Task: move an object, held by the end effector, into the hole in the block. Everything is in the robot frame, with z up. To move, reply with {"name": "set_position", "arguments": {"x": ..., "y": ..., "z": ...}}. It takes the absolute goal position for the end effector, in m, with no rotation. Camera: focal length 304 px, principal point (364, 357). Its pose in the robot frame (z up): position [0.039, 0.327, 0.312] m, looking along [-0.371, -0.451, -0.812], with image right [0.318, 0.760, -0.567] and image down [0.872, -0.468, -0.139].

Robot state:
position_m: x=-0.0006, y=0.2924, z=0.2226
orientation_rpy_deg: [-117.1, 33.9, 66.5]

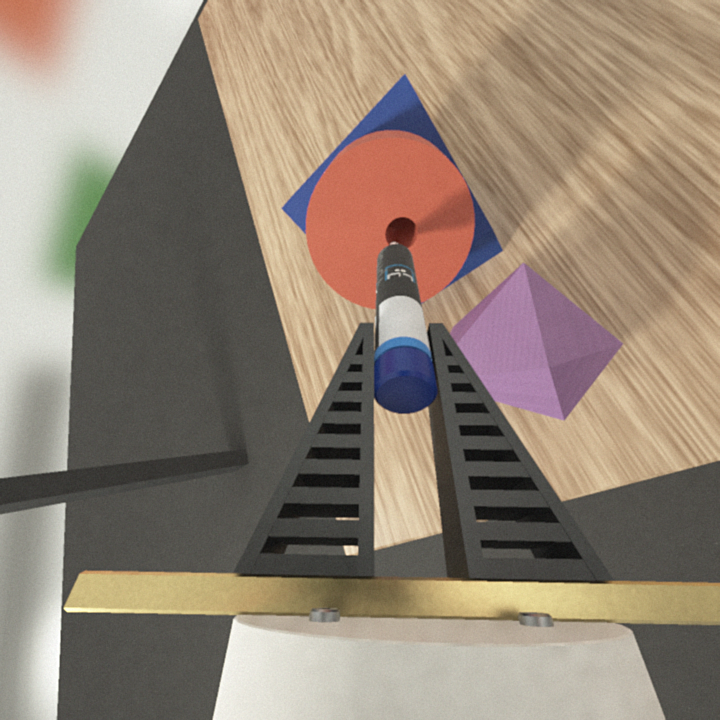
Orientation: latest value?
[-117.1, 33.9, 66.5]
